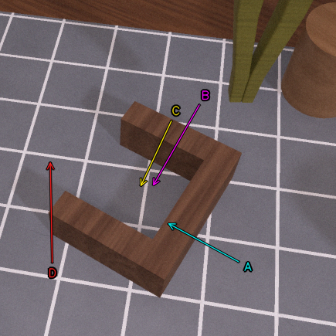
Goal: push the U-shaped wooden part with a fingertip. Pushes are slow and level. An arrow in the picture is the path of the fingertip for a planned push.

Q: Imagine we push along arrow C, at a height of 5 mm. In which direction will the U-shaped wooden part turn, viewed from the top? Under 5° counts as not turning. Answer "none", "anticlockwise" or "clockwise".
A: anticlockwise

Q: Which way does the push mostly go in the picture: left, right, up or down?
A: down
